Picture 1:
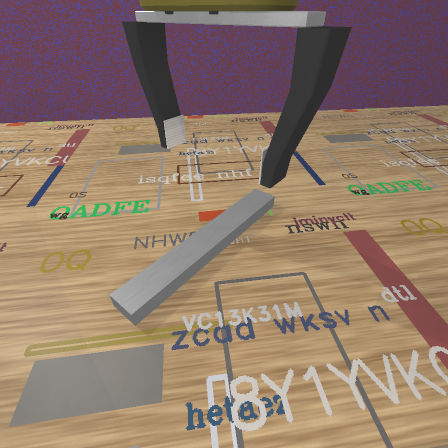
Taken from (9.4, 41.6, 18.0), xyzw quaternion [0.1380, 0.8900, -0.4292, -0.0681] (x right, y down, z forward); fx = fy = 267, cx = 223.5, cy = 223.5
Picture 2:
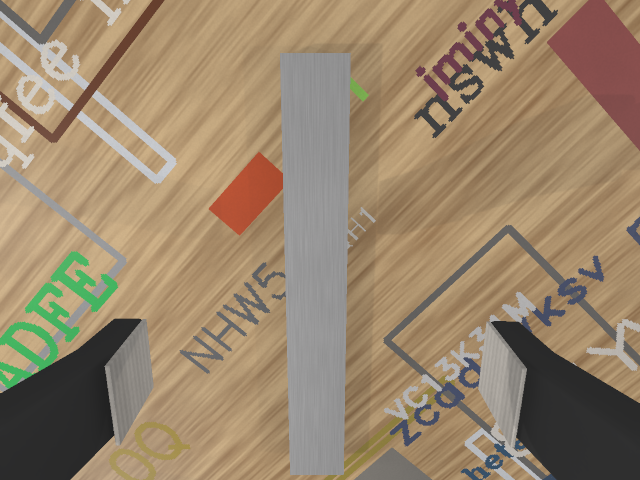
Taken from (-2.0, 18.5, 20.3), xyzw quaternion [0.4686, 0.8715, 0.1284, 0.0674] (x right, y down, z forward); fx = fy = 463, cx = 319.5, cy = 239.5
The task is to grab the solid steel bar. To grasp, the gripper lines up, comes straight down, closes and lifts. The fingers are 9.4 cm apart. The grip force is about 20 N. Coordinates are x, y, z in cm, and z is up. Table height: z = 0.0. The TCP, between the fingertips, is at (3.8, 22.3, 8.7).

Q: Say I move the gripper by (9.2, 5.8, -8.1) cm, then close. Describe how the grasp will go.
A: It swings in the fingers, since they grip too far from its center of mass.

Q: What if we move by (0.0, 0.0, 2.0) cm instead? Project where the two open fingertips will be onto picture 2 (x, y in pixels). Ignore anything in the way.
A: (121, 396) and (509, 399)

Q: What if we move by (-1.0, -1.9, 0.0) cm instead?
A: (105, 293) and (451, 296)

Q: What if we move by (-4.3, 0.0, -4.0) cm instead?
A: (249, 199) and (522, 201)

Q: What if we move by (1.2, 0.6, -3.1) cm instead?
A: (178, 341) and (442, 343)
